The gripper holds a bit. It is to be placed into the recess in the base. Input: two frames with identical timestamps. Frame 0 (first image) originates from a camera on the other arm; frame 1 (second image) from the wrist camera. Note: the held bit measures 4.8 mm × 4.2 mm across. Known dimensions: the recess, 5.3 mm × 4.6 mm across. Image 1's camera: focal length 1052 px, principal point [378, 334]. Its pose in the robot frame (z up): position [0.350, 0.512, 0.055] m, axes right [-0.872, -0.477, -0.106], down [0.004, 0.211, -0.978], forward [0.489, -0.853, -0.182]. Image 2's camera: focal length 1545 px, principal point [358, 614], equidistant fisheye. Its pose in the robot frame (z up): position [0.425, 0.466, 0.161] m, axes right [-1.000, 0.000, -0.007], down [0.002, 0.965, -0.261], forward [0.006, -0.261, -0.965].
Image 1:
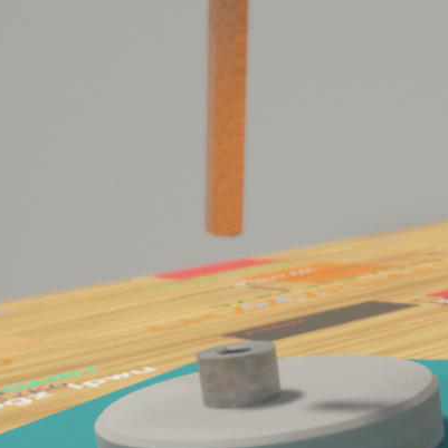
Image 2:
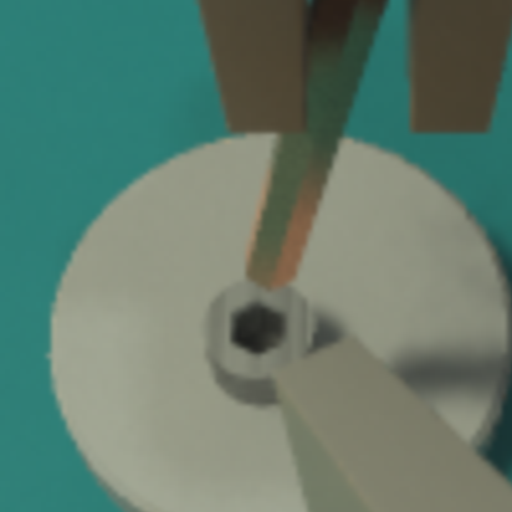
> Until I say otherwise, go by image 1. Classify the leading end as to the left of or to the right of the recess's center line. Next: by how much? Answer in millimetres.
0.4 mm right
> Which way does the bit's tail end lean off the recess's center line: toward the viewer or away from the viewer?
toward
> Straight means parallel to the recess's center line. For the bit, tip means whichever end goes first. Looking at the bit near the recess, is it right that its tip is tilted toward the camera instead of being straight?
No
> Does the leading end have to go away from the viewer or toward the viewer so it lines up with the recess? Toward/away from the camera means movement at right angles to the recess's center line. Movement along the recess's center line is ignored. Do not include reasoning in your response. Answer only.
away
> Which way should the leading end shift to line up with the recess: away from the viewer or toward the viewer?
away
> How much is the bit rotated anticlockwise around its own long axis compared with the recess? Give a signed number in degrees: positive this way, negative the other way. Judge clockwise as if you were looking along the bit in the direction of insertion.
0
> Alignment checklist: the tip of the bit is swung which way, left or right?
left
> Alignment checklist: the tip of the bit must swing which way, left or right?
right
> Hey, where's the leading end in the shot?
[223, 234]
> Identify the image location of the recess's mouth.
[236, 349]
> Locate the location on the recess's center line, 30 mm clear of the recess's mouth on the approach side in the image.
[205, 121]
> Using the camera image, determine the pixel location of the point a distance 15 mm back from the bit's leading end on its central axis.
[226, 115]
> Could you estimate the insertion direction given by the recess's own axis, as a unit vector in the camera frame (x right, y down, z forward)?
[0.11, 0.98, 0.18]
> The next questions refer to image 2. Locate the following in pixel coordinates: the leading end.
[269, 267]
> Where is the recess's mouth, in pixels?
[258, 327]
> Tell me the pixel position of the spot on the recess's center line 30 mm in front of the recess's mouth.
[232, 158]
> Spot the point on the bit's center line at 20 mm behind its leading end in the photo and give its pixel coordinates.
[306, 143]
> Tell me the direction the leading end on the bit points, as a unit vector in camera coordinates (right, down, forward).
[-0.18, 0.25, 0.95]
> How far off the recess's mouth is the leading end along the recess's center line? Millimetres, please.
15.6 mm
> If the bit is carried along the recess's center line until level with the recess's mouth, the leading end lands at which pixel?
[279, 345]
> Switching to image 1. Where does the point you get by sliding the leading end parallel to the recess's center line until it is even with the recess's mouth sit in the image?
[239, 352]
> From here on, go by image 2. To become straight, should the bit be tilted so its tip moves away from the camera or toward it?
It should be tilted so its tip moves toward the camera.
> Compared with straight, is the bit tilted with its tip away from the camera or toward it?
It's tilted with its tip away from the camera.
